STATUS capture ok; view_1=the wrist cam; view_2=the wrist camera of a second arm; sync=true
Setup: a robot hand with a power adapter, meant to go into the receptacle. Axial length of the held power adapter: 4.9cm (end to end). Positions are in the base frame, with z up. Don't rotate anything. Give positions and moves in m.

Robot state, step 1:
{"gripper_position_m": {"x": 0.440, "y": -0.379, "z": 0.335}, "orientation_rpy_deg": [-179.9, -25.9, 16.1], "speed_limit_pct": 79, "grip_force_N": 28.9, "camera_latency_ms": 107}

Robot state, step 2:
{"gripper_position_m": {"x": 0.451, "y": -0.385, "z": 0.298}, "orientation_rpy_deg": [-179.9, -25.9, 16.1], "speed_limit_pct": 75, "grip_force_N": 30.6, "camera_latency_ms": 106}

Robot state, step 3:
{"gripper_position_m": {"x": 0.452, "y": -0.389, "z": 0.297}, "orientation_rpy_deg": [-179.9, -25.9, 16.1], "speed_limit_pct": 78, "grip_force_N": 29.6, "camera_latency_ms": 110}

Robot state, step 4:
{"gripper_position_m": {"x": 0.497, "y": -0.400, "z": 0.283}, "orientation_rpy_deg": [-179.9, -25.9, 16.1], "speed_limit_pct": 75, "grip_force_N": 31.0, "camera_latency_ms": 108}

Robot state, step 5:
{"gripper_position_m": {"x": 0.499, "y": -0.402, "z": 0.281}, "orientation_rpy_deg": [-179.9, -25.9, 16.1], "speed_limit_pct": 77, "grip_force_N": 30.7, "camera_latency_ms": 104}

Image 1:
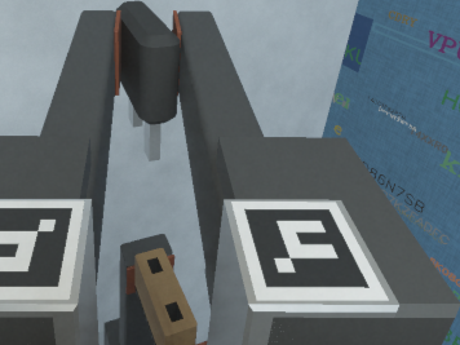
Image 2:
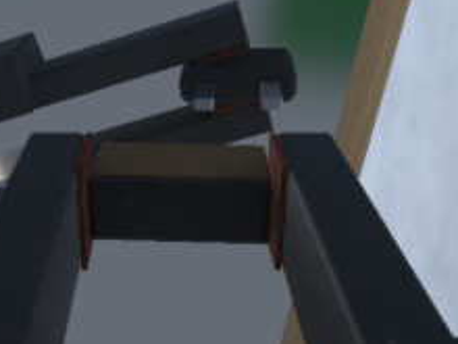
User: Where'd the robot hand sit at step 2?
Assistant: {"x": 0.451, "y": -0.385, "z": 0.298}
